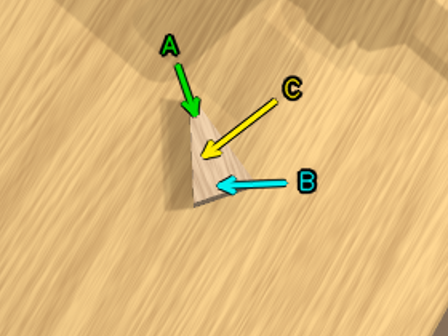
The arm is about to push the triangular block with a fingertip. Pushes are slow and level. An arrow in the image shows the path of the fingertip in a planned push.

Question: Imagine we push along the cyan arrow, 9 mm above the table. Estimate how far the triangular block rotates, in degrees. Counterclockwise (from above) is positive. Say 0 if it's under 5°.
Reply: -21
